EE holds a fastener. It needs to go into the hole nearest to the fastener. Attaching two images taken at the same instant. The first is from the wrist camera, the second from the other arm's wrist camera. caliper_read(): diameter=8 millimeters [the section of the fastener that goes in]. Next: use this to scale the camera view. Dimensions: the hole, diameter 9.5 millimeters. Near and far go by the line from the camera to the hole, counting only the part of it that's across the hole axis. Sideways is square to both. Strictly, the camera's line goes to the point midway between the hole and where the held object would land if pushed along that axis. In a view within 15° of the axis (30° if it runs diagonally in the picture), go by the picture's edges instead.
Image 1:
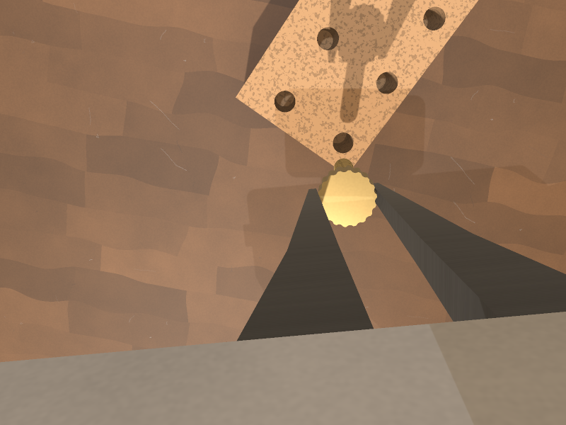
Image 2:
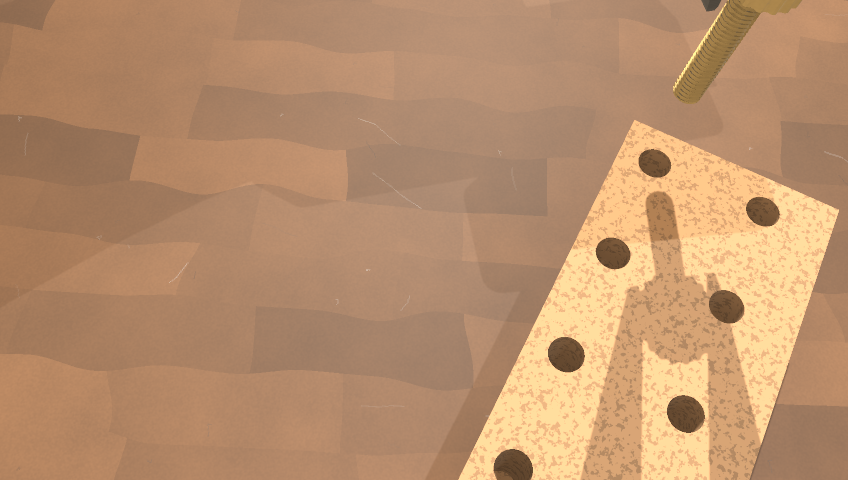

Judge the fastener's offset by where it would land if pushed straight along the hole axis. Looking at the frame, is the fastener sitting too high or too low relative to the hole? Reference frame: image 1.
Too low
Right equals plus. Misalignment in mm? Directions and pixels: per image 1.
-2.4 mm
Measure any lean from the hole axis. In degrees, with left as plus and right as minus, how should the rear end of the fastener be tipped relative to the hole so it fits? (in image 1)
-5°
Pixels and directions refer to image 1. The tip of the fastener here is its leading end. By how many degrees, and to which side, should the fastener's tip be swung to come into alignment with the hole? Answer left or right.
5 degrees, left
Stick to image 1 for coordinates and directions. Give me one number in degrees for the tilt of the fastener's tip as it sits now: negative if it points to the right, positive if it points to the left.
-5°
